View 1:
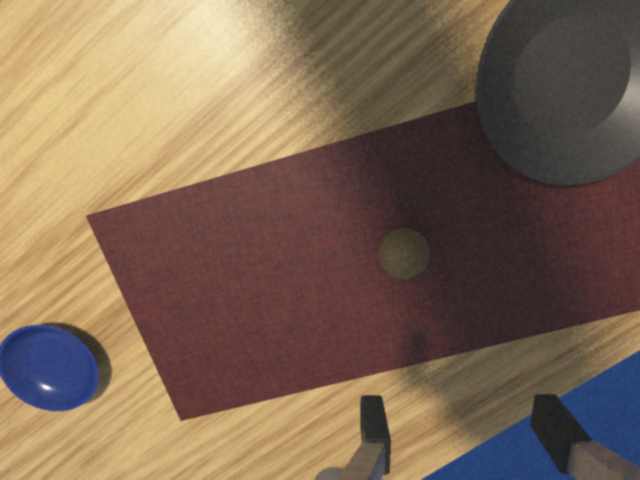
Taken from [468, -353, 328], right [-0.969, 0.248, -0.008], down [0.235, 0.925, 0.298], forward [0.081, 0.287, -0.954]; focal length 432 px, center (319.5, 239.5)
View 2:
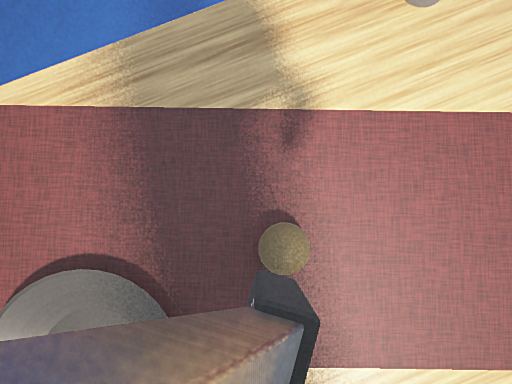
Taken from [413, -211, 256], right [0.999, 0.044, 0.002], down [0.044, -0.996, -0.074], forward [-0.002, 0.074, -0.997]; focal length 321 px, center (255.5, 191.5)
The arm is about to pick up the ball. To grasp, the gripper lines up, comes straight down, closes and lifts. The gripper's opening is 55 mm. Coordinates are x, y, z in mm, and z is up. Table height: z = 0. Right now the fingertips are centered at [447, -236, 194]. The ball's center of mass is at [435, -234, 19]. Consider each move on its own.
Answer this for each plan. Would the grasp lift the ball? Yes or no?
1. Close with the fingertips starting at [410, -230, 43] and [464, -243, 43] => No
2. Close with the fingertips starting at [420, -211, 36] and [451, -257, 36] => No
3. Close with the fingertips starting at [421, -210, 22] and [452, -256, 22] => Yes
